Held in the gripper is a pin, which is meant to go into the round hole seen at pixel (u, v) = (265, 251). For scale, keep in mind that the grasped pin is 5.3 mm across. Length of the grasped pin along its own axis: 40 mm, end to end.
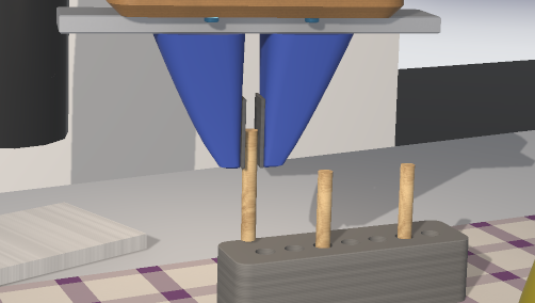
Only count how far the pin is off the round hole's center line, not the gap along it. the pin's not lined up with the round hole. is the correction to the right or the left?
to the right
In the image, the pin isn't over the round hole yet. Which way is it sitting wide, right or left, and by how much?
Left, 6.1 mm
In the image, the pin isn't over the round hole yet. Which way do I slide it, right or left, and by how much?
Right, 6.1 mm
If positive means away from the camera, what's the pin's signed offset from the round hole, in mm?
+9.6 mm
